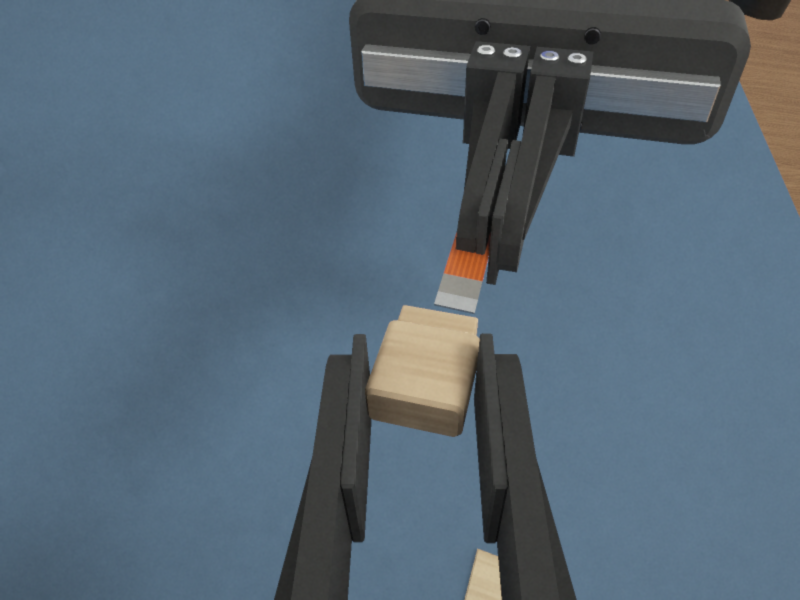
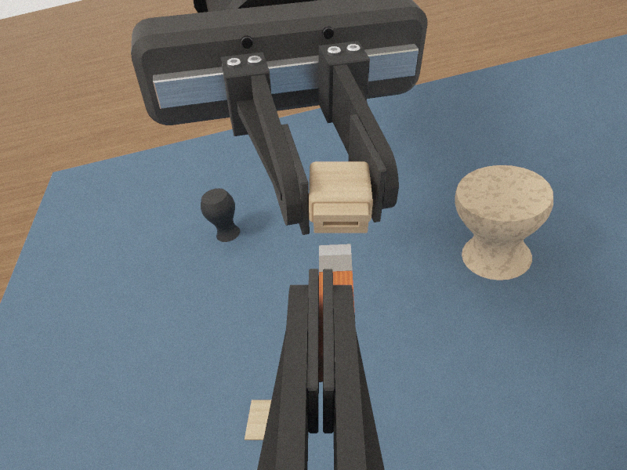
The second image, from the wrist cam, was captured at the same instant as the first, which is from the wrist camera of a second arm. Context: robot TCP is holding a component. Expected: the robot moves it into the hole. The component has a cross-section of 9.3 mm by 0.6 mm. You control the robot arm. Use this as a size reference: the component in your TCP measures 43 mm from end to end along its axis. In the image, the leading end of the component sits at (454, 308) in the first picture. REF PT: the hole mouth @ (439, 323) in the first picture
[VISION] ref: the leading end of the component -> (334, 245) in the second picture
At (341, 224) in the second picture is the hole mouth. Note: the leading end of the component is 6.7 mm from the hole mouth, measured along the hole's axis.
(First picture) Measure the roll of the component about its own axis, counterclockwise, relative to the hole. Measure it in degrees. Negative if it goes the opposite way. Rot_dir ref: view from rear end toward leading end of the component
4
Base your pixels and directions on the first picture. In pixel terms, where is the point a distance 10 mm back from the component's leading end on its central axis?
(462, 278)
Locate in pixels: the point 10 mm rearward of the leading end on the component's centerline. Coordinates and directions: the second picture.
(335, 271)
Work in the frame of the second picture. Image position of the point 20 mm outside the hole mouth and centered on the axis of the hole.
(343, 276)
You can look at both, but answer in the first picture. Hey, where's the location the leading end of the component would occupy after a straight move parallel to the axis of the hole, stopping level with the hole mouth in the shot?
(448, 331)
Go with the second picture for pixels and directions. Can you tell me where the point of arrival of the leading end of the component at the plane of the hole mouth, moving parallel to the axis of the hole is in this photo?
(334, 229)
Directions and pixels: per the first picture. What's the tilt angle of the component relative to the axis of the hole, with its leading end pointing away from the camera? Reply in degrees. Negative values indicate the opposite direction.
0
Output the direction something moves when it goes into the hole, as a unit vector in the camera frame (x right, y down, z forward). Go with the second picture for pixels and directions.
[0.01, -0.72, 0.69]
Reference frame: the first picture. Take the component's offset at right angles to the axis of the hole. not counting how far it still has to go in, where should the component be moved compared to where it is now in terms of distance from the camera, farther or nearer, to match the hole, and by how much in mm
nearer, 2 mm
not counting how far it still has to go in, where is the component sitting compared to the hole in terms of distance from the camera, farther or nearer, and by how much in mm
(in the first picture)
farther, 2 mm
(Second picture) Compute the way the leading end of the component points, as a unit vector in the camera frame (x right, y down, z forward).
[0.01, -0.72, 0.69]
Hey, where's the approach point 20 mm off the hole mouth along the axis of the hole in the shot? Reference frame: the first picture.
(457, 260)
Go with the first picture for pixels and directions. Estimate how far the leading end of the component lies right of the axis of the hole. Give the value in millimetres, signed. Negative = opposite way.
2
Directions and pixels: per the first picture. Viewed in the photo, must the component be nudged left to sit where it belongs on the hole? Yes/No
Yes
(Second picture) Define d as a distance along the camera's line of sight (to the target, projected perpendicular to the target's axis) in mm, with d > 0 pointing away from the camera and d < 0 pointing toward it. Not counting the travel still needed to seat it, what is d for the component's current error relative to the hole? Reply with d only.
2
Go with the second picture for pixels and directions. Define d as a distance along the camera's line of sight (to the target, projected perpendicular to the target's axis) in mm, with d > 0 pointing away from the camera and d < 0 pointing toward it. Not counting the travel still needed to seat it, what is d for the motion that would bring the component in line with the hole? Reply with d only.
-2
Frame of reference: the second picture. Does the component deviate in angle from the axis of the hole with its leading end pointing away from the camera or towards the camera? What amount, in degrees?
0°
